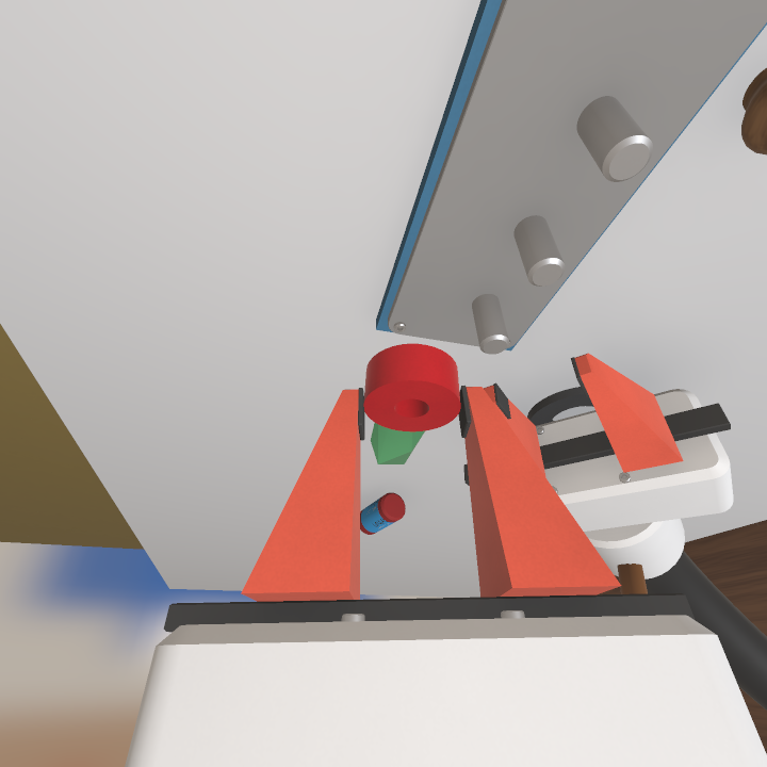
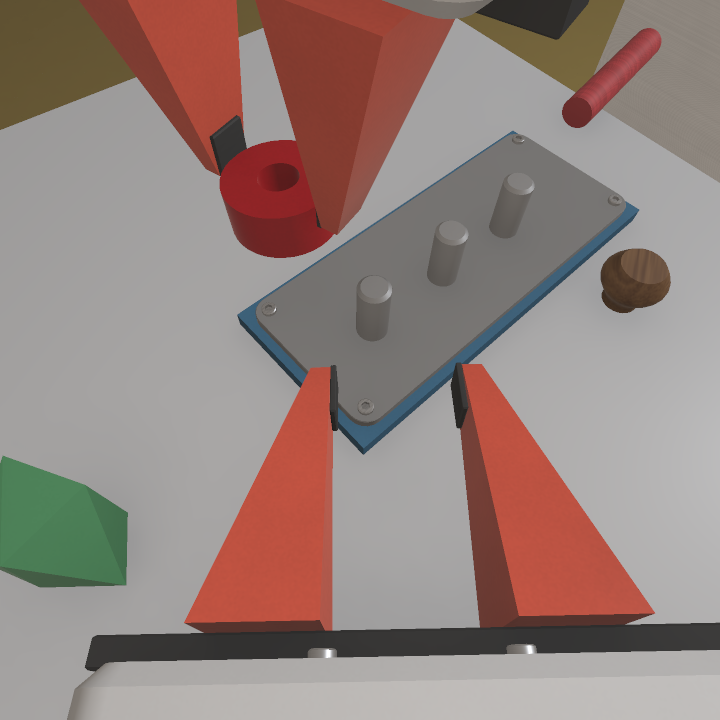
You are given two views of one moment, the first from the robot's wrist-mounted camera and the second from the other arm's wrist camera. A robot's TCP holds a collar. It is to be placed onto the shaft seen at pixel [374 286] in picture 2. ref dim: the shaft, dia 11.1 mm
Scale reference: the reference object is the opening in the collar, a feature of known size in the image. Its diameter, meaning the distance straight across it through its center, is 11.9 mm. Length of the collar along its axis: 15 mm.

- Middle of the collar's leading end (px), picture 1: [411, 372]
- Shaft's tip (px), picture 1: [495, 347]
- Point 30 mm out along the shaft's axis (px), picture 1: [510, 415]
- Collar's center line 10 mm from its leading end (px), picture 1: [411, 395]
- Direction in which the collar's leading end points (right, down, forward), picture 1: [0.04, -0.82, 0.58]
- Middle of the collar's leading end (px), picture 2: [286, 218]
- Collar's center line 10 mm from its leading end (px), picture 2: [281, 191]
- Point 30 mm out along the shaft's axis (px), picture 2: [378, 214]
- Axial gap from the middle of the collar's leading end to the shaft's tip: 11.1 mm
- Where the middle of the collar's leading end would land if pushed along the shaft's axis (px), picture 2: [290, 243]
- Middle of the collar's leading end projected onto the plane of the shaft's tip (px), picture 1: [410, 349]
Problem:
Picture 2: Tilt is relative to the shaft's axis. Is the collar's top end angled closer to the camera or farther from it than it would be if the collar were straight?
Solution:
It's angled farther from the camera.
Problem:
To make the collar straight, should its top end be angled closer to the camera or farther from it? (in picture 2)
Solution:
It should be angled closer to the camera.
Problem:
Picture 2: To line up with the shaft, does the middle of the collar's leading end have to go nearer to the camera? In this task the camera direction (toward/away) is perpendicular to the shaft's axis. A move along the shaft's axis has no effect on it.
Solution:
Yes
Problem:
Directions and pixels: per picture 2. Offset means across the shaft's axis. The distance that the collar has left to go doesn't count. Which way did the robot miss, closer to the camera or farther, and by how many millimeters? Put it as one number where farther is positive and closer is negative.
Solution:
+19.2 mm
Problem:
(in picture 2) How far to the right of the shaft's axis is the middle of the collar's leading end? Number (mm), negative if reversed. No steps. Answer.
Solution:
-25.7
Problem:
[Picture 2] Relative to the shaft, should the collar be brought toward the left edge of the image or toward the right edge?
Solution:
It should be brought toward the right edge.
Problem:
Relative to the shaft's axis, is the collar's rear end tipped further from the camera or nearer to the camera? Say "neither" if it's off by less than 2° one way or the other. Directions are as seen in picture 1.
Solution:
neither
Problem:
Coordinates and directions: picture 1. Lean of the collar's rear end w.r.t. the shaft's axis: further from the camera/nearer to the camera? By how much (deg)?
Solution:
0.9° nearer
